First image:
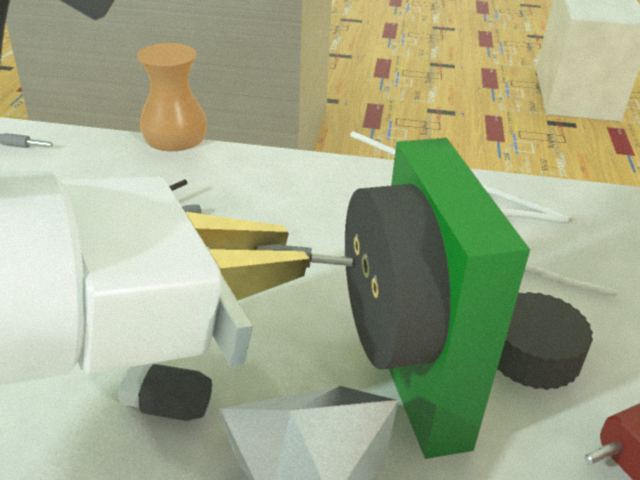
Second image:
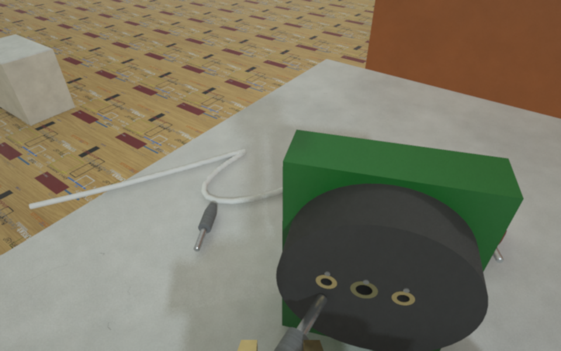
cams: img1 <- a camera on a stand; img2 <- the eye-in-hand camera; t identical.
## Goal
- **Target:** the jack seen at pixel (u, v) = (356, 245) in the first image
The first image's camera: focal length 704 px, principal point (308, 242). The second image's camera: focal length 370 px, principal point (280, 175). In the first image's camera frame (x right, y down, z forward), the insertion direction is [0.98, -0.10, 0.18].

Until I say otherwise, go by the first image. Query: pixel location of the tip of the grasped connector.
(353, 261)
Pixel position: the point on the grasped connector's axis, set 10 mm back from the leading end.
(329, 259)
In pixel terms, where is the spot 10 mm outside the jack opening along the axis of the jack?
(333, 248)
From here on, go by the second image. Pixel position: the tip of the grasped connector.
(323, 297)
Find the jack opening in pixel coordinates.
(326, 281)
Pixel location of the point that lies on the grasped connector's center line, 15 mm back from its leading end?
(303, 329)
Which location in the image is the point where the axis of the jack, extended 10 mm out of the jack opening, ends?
(321, 306)
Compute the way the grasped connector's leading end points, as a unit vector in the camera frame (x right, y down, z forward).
[0.54, -0.52, 0.66]
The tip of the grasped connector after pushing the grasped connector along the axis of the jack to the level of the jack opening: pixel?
(323, 295)
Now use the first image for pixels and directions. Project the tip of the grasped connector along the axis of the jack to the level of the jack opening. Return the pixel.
(355, 261)
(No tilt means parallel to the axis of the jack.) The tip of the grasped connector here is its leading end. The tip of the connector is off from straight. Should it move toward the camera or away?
away
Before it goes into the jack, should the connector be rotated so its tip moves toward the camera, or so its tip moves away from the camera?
It should be rotated so its tip moves away from the camera.
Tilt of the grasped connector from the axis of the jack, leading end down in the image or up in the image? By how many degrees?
11° down
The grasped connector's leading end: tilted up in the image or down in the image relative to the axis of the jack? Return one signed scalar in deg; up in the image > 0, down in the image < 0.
-11
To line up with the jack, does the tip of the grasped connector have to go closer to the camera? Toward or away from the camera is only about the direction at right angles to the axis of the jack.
yes
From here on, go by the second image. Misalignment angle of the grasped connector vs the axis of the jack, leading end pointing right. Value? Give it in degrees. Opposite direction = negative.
18
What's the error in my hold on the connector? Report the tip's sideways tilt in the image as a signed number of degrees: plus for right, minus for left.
18°
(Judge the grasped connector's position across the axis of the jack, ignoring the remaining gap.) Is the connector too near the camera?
No
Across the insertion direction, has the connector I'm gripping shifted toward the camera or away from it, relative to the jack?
It has shifted away from the camera.
